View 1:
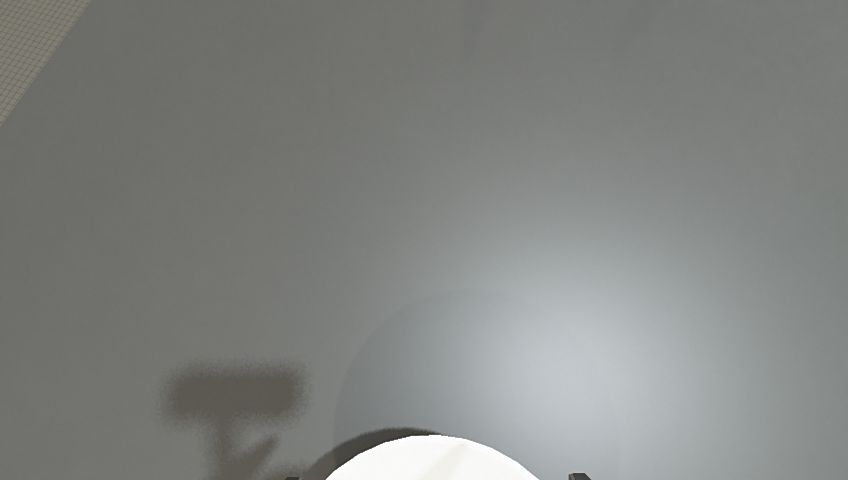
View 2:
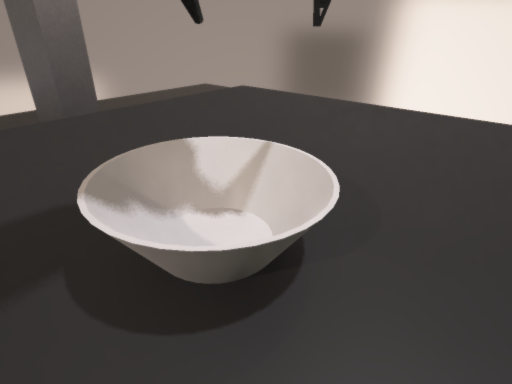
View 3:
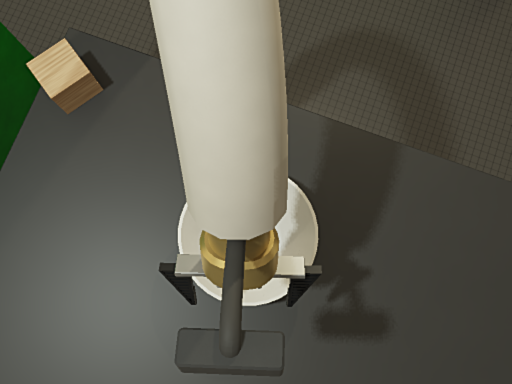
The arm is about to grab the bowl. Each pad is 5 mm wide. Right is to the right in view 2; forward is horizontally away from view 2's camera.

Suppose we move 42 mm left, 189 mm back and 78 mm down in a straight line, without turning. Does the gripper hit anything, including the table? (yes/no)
no
